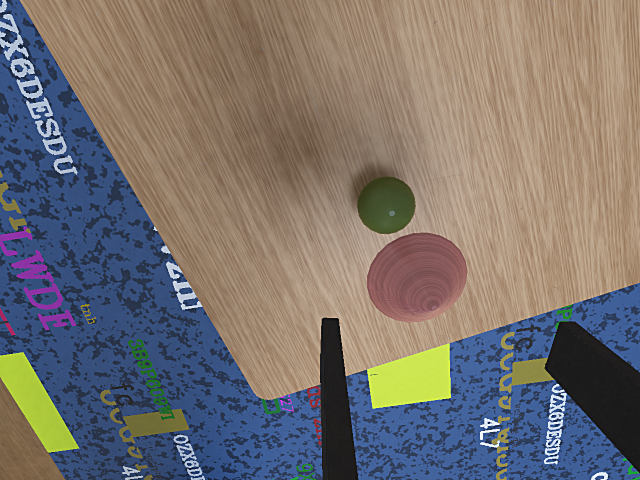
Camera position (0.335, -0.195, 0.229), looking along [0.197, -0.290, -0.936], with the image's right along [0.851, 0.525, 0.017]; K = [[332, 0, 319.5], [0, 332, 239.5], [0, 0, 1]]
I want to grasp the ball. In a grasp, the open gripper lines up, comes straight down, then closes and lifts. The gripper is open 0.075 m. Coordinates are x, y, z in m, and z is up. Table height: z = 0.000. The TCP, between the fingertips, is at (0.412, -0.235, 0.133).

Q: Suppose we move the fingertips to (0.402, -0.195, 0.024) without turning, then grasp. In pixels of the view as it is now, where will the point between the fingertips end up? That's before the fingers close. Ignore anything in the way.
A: (407, 176)

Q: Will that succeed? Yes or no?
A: No

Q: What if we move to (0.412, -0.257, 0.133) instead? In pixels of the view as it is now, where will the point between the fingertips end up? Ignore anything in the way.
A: (405, 385)

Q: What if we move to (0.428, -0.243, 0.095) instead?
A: (430, 318)

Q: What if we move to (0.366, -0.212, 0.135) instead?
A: (372, 225)

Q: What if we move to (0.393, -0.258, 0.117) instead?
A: (355, 336)

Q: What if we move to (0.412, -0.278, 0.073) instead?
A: (355, 330)

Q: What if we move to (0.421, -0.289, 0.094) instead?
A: (362, 375)

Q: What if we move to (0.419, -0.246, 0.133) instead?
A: (439, 371)

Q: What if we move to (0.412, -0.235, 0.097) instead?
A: (414, 291)
